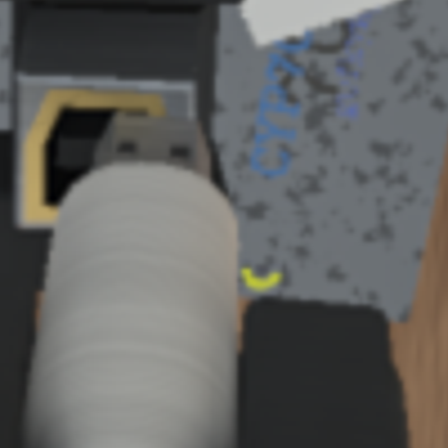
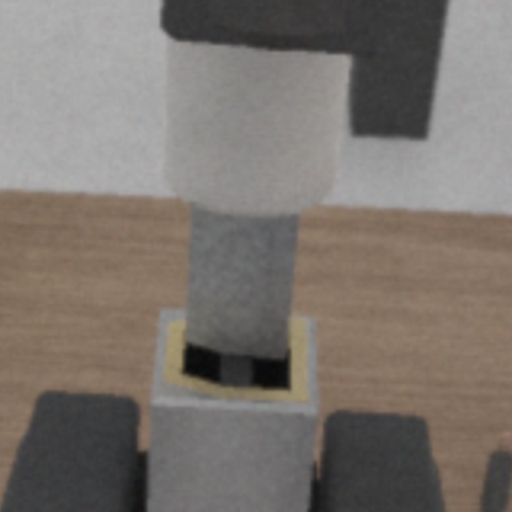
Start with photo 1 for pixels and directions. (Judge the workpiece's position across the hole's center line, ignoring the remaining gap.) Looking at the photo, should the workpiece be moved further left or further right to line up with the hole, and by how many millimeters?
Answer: Further left, 3.5 mm
